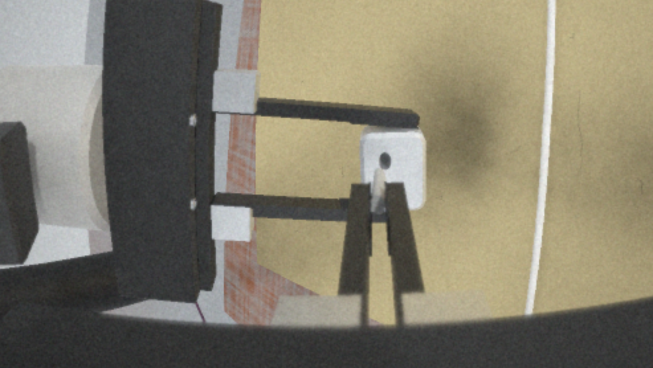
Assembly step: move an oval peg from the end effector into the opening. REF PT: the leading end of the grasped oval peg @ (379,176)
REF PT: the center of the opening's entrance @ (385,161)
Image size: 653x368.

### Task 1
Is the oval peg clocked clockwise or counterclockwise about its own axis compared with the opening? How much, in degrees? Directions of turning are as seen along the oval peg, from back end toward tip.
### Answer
Counterclockwise, 8°
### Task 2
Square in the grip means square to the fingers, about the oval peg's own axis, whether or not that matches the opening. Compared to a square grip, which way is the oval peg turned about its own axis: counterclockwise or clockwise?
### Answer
Counterclockwise
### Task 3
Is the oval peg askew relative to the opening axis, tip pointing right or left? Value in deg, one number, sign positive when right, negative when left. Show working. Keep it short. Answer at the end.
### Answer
Tip at (379,176)
20 mm back along its center line: (378,196)
If it were straight, that would be at (380,195)
The difference has a component of 2.3 px left
At about 2.94 px/mm, that's 2.3 / 2.94 = 0.8 mm
Its back end leans asin(0.8 / 20) = 2° that way, so its tip points right
Final answer: 2
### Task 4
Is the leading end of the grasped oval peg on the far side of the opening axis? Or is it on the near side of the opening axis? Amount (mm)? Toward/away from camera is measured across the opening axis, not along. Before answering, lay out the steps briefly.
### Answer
Tip at (379,176), opening at (385,161)
Gap along the axis ≈ 10.8 mm
Pushed straight in, it lands at (379,168)
Its miss has a component of 6.1 px to the far side
Scale that way ≈ 2.36 px/mm
Offset = 6.1 / 2.36 = 2.6 mm
Final answer: Far side, 2.6 mm
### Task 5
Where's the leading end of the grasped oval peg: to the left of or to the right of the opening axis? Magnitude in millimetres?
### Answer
Left, 2.4 mm
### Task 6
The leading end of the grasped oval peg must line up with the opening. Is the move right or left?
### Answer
Right
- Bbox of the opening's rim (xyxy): [379, 152, 390, 170]
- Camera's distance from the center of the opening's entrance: 18.0 cm
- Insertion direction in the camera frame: [-0.01, -0.30, 0.96]
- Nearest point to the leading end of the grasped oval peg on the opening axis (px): (385,169)
